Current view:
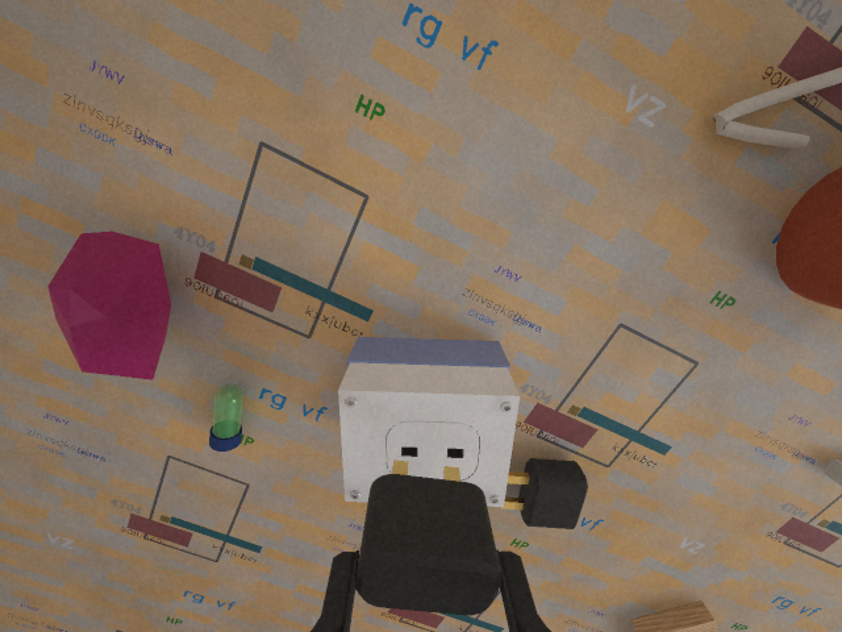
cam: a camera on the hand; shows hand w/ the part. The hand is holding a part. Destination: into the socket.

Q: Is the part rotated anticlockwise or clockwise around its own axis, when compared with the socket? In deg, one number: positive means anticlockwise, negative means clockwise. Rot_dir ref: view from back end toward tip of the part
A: -7.2

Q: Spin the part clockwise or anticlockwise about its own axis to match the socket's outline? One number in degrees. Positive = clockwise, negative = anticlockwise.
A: -7.2

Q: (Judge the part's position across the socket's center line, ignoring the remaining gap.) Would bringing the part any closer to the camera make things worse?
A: Yes

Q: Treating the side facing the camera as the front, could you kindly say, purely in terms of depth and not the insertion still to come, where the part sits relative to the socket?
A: In front of it

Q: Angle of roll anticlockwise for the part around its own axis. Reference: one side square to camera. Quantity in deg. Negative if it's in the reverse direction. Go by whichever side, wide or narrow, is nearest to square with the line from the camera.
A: -10.1

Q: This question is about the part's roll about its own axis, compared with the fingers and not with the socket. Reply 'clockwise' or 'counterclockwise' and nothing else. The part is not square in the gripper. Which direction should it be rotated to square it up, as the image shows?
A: counterclockwise

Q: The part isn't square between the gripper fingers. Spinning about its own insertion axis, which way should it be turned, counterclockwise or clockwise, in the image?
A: counterclockwise

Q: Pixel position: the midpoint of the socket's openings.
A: (432, 452)

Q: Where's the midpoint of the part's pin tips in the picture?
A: (425, 466)

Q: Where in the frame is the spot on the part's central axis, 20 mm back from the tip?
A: (426, 506)

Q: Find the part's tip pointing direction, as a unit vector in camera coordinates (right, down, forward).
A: [0.00, -0.36, 0.93]

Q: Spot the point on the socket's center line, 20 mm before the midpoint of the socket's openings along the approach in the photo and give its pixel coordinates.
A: (433, 486)

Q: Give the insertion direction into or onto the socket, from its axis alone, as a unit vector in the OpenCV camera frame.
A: [0.01, -0.35, 0.94]

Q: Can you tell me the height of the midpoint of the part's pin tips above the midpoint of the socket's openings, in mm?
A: 15.7

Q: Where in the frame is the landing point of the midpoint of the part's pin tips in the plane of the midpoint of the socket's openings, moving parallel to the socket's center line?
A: (425, 441)

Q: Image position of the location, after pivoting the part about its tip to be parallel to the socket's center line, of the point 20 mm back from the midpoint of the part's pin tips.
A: (425, 506)
